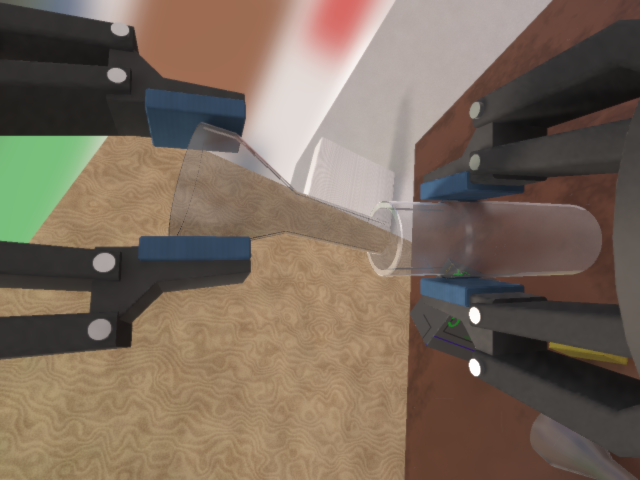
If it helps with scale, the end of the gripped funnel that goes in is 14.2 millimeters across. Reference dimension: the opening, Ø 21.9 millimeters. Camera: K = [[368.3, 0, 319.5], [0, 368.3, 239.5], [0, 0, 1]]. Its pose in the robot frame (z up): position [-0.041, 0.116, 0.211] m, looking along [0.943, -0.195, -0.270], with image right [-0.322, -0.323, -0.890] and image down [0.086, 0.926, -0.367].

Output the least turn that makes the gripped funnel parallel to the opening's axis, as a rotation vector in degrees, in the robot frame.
[-15, -3, 1]

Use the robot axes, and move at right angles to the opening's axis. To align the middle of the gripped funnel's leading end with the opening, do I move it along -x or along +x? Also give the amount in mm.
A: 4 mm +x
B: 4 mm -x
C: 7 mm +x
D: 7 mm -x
A

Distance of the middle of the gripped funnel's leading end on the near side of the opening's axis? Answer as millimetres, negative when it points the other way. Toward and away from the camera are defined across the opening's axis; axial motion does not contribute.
+4

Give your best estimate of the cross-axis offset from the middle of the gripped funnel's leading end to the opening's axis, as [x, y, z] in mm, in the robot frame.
[3.6, -0.2, 0.1]

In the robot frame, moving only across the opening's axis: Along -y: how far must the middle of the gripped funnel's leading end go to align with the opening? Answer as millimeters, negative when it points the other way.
0

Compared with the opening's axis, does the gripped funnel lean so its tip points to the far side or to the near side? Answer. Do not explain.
near side

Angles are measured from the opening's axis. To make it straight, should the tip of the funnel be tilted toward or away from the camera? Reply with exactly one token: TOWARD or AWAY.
AWAY

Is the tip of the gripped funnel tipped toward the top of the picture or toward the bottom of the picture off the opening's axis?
down

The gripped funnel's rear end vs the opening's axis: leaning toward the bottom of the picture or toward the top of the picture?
up

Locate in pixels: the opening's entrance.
(381, 238)

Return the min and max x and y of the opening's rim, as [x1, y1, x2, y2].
[367, 207, 397, 269]

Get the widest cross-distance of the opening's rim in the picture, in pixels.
62 px

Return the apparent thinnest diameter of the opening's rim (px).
30 px

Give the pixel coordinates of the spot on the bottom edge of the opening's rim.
(381, 269)

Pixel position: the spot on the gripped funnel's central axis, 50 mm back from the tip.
(236, 197)

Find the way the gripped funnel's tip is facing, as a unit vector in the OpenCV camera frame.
[0.94, 0.25, 0.23]

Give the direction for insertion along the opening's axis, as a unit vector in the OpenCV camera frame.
[0.95, 0.00, 0.32]

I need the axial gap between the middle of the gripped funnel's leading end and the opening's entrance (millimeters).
2 mm

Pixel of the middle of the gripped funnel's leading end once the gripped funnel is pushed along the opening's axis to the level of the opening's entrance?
(386, 238)
